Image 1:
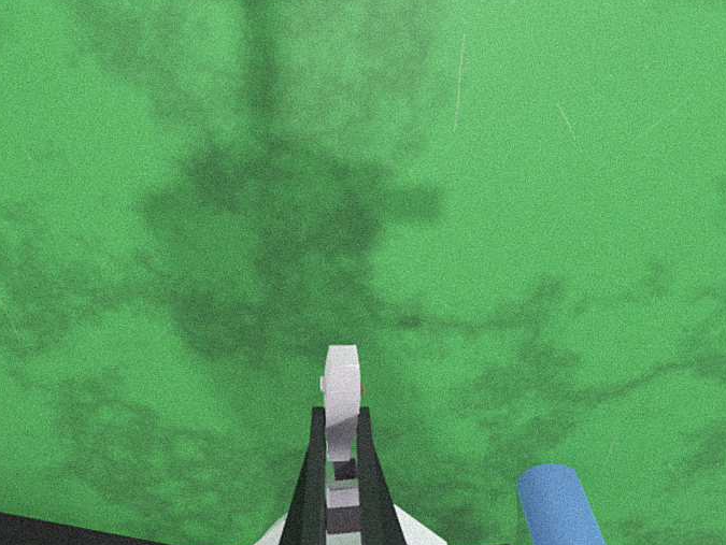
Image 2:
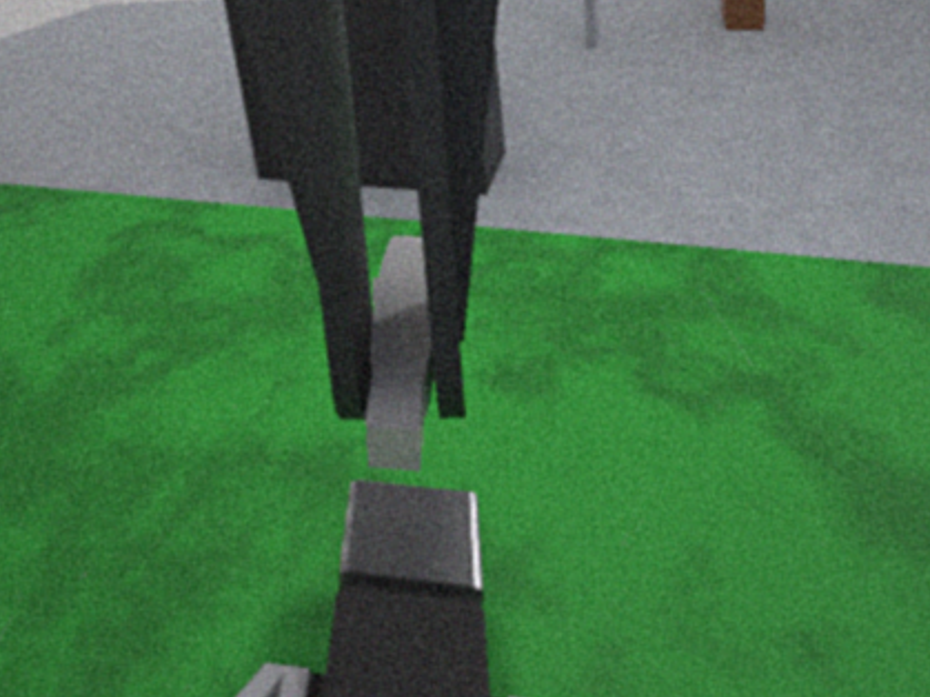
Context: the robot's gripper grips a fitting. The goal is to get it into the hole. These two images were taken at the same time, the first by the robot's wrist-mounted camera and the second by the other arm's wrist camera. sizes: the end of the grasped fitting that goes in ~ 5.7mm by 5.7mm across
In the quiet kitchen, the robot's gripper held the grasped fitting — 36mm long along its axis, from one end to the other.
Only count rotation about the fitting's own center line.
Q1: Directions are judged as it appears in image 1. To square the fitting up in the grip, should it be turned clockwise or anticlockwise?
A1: Clockwise
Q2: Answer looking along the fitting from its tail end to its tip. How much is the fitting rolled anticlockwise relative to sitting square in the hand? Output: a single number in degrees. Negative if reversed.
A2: 4
